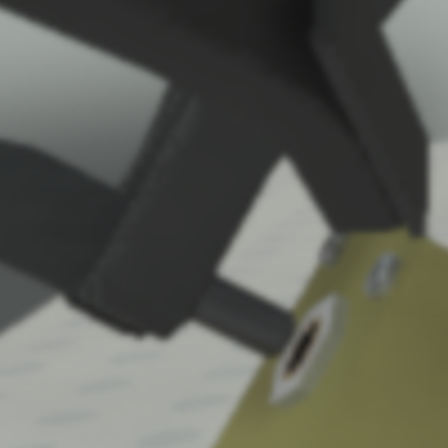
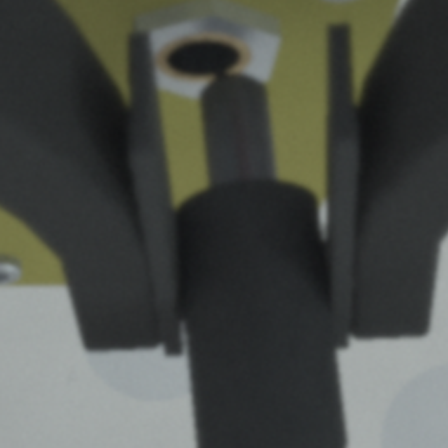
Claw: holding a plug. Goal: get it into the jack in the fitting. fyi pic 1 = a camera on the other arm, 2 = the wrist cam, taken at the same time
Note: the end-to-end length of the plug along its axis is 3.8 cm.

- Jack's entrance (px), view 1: (302, 348)
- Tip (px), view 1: (287, 339)
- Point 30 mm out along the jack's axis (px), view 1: (31, 206)
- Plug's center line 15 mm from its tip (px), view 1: (152, 272)
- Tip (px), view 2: (232, 83)
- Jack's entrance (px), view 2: (203, 58)
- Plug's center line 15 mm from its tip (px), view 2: (251, 257)
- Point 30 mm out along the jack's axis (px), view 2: (225, 412)
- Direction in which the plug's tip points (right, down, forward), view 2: [-0.10, -0.94, 0.33]
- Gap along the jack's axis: 2.4 mm
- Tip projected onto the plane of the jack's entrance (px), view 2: (230, 57)
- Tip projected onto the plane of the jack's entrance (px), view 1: (307, 349)
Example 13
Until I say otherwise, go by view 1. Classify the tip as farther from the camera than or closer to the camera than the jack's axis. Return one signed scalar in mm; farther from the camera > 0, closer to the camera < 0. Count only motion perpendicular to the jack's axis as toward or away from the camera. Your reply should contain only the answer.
-2.1
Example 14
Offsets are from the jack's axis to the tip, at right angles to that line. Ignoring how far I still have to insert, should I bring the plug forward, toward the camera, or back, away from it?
I should bring it back.
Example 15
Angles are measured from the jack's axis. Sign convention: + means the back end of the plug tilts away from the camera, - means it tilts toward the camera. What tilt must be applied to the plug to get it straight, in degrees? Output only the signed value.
+2
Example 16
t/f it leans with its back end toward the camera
true
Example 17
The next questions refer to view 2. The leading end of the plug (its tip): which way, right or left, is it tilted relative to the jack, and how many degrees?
Left, 2°
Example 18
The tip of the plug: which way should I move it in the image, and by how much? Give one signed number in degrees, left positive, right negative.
-2°
